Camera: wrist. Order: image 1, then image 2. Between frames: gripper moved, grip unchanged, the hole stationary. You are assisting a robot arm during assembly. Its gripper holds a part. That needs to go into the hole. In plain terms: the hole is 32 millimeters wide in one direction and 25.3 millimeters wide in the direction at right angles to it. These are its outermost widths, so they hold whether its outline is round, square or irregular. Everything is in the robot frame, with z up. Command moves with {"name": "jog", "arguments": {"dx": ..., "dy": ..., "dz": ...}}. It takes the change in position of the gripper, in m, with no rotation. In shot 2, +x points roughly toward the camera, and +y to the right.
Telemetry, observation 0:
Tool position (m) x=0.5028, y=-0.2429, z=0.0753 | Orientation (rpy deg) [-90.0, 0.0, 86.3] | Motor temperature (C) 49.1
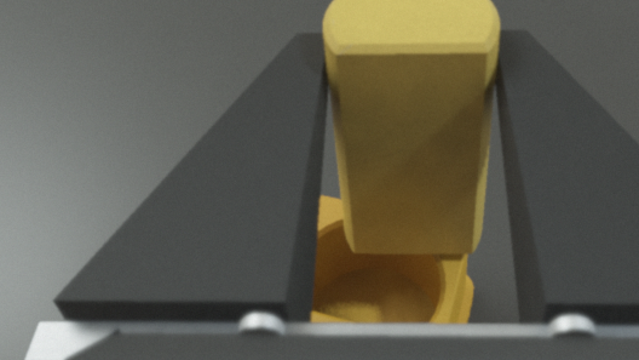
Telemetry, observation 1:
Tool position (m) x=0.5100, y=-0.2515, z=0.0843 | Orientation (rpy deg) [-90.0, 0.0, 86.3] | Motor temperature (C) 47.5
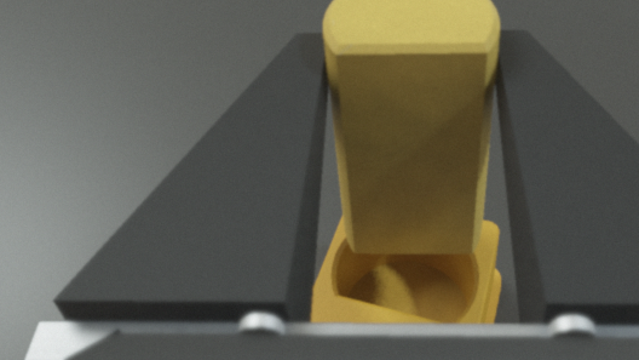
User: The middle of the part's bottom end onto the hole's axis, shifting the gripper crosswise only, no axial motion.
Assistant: {"name": "jog", "arguments": {"dx": 0.0056, "dy": -0.0023, "dz": 0.0000}}

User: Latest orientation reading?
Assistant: [-90.0, 0.0, 86.3]
